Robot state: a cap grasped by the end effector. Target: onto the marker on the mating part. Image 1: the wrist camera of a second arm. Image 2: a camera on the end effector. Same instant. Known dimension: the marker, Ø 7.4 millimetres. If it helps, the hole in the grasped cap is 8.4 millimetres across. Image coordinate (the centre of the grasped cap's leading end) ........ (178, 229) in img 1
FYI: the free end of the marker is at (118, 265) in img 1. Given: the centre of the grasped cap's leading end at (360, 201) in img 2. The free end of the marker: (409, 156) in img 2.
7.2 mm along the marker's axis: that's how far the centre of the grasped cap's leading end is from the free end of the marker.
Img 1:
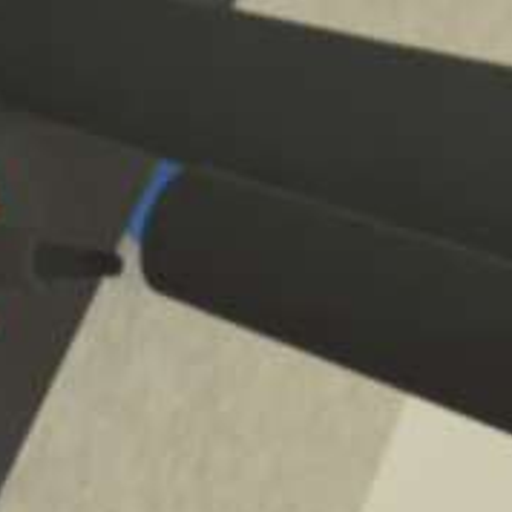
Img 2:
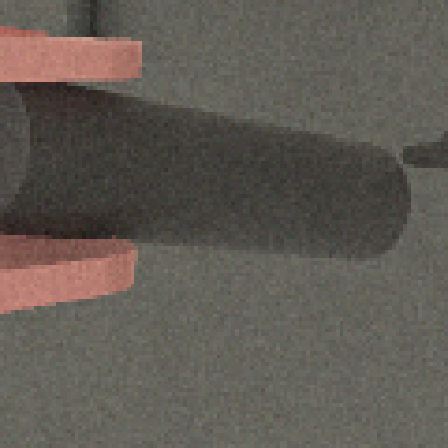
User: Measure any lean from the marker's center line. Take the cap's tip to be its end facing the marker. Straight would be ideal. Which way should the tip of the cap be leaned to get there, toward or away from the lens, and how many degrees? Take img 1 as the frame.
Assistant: Toward the lens, 6°

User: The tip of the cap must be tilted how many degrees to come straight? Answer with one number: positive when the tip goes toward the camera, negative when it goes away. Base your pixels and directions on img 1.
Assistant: +6°

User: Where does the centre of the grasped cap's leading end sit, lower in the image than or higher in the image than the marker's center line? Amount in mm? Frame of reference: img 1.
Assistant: Higher, 3.6 mm

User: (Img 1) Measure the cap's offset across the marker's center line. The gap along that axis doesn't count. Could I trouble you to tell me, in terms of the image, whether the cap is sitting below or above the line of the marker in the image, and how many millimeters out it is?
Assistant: Above, 3.6 mm

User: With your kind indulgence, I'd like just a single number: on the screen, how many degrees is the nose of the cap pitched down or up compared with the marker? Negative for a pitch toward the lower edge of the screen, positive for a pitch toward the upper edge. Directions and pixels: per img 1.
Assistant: +14°

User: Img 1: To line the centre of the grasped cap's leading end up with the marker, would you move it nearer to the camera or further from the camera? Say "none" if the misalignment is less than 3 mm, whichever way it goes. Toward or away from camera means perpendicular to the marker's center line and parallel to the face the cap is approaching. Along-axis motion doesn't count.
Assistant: none

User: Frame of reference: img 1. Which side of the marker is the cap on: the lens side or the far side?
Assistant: the lens side
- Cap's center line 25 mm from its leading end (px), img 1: (443, 323)
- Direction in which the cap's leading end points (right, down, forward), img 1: [-0.76, -0.25, 0.60]
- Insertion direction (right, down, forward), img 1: [-0.86, -0.01, 0.52]
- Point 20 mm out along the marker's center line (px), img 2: (267, 165)
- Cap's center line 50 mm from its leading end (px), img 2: (14, 154)
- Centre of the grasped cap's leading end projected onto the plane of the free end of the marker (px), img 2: (408, 197)
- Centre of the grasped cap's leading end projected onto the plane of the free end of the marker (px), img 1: (108, 225)
